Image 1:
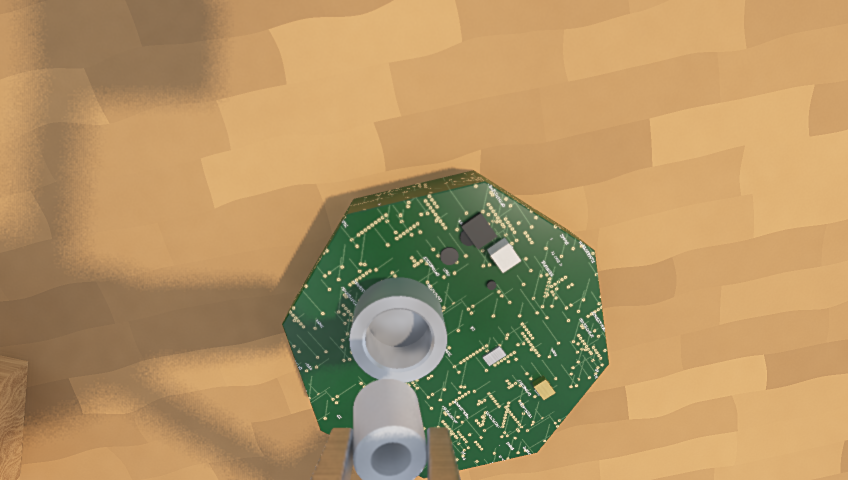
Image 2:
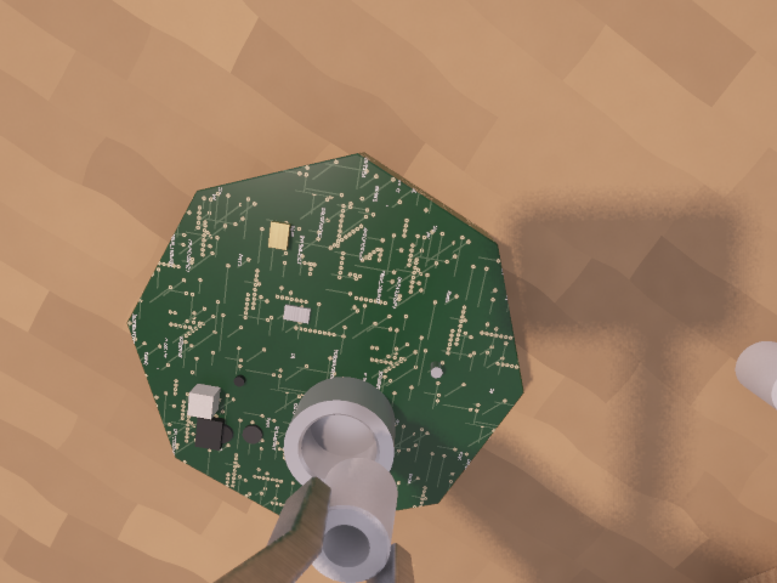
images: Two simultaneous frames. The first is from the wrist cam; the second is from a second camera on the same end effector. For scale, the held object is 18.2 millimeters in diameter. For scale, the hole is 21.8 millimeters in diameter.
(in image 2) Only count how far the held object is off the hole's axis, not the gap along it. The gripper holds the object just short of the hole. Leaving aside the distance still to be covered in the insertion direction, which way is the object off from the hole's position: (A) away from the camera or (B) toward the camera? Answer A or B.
B
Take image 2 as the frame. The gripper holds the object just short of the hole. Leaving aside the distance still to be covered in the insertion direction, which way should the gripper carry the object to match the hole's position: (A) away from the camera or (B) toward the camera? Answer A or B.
A
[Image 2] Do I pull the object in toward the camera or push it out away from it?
Push it out away from the camera, 4.3 mm.
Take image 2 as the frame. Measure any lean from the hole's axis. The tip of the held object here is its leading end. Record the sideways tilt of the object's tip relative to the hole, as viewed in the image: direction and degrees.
Right, 4°
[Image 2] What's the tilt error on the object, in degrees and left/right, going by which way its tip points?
4° right
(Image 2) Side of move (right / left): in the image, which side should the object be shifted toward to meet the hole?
Left
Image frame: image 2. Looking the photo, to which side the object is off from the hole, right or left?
Right
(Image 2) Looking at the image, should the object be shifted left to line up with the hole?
Yes
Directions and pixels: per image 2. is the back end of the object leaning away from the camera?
no
